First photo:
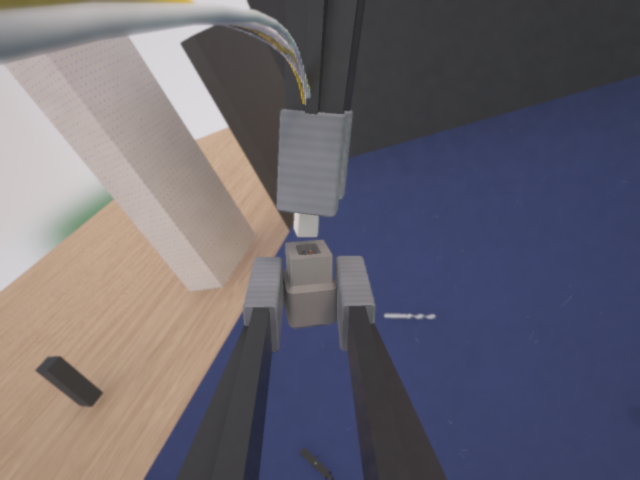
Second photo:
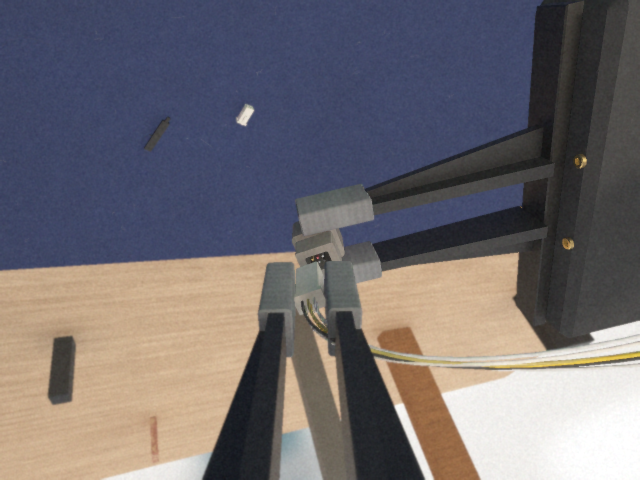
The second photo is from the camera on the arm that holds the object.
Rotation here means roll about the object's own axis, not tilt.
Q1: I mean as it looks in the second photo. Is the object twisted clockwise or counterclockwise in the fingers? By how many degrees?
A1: 21° counterclockwise
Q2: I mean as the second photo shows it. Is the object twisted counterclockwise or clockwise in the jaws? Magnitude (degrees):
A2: 21° counterclockwise
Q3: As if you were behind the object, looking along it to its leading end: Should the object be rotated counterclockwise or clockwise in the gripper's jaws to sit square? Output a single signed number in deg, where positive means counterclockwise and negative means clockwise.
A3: -21
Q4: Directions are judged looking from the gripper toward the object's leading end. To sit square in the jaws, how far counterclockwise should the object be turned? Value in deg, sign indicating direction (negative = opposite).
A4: -21
